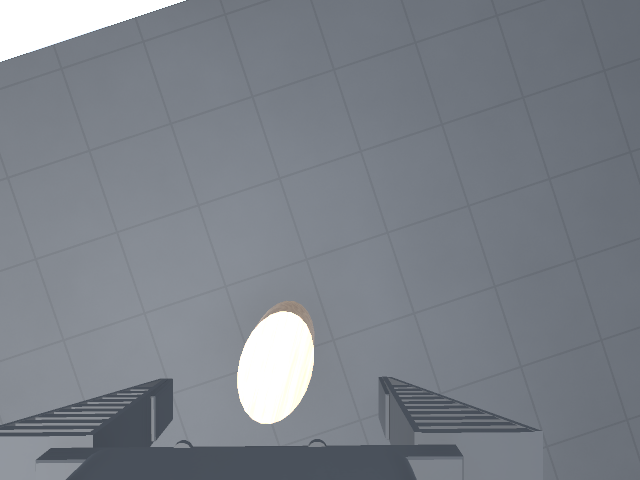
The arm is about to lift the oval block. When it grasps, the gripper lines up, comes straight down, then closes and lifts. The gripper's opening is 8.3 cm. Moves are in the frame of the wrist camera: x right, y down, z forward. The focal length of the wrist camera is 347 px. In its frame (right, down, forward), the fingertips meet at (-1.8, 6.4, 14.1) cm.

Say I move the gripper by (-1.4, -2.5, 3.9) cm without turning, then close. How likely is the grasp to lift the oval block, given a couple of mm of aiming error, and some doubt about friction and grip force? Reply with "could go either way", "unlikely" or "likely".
could go either way

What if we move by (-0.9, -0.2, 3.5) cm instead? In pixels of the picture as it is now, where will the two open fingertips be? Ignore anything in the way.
(185, 363) and (349, 362)

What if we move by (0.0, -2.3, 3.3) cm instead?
(200, 323) and (367, 322)

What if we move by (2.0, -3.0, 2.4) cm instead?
(236, 312) and (411, 311)
